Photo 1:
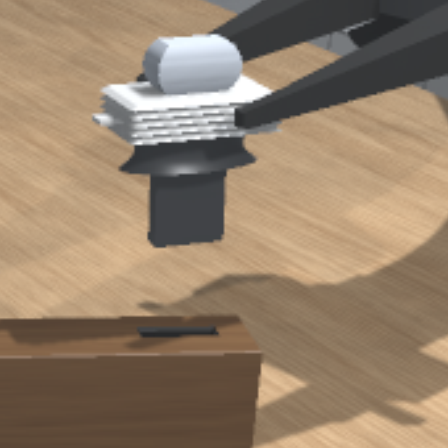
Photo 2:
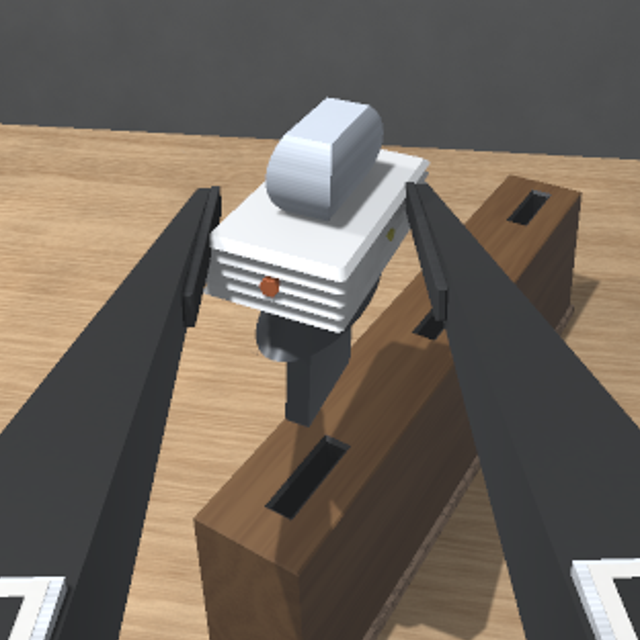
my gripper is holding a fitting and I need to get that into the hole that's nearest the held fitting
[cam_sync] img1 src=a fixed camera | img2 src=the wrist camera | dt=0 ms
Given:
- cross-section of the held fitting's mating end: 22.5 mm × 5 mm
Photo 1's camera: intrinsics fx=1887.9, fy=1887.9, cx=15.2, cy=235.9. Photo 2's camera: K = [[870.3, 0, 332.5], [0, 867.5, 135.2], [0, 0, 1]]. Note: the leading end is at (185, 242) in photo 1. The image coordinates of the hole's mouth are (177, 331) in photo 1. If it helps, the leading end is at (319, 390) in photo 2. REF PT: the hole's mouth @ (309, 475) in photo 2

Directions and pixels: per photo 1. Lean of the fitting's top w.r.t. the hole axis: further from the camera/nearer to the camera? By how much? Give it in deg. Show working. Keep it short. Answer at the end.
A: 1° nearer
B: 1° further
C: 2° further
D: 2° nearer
If it were straight, the fitting would be seen about 69° from end-on
It's seen about 71° from end-on
Its top leans 71 - 69 = 2° further from the camera, so its leading end points nearer to the camera
Answer: C
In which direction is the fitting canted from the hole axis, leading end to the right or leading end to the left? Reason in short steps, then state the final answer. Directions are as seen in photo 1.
Leading end at (185, 242)
50 mm back along its center line: (191, 81)
If it were straight, that would be at (200, 83)
The difference has a component of 8.6 px to the left
At about 3.42 px/mm, that's 8.6 / 3.42 = 2.5 mm
Its top leans asin(2.5 / 50) = 3° that way, so its leading end points to the right
Answer: right
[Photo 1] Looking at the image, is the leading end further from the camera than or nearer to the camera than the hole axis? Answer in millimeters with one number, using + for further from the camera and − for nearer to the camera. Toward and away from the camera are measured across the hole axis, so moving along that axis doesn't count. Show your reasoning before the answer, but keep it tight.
Photo 1: leading end at (185, 242), hole at (177, 331)
Photo 2: leading end at (319, 390), hole at (309, 475)
Let g be the gap along the axis, d the offset away from photo 1's camera, and s the offset to the right in photo 1
s ≈ -0.2 mm
In photo 1 it looks 27.2 mm out along the axis: 0.91 g + 0.41 d = 27.2
In photo 2 it looks 16.4 mm out along the axis: 0.68 g - 0.57 d - 0.45 s = 16.4
Solving: g = 27.8 mm, d = 4.6 mm
Answer: 4.6
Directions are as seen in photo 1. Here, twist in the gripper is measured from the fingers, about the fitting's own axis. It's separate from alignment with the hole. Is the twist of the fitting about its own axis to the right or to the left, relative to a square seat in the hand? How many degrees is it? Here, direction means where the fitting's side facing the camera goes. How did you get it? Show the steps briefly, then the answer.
Across its leading end, its midline runs from (152, 245) to (217, 238)
Square in the fingers, that would run from (161, 249) to (209, 234)
So it's rolled about 24° to the left
Answer: left, 24°
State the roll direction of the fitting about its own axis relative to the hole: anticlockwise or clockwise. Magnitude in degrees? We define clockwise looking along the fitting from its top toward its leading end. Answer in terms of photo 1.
anticlockwise, 10°
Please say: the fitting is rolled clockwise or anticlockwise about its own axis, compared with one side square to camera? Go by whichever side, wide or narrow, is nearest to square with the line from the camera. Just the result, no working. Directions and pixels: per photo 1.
anticlockwise
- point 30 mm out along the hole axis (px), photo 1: (186, 240)
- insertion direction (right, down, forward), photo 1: [-0.05, 0.93, 0.37]
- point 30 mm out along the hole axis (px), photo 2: (303, 371)
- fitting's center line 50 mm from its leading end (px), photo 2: (326, 180)
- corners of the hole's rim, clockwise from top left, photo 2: (326, 438), (345, 447), (290, 515), (270, 505)
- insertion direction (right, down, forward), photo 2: [0.03, 0.90, 0.43]
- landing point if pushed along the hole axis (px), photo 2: (323, 486)
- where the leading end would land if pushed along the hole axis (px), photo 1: (177, 325)
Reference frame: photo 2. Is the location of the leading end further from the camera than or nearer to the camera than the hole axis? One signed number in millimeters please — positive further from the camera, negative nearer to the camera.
-3.4
